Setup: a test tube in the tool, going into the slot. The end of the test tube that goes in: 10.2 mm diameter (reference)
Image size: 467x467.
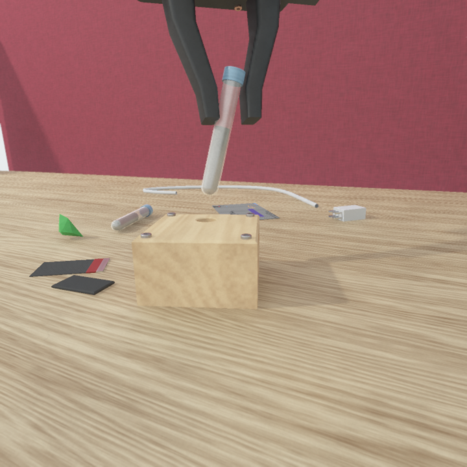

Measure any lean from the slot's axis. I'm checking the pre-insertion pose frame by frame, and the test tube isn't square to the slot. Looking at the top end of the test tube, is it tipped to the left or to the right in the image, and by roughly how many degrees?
To the right, about 14.0°
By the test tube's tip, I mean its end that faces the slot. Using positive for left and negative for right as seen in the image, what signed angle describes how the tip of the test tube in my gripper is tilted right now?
14.0°
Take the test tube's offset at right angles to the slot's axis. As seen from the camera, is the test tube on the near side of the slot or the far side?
far
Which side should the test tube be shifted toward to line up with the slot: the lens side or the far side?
the lens side
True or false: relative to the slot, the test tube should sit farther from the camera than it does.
False
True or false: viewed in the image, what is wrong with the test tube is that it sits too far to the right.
True
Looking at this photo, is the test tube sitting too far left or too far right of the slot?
It's sitting too far right.
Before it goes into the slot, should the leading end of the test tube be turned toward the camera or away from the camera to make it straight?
away
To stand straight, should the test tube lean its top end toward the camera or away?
toward
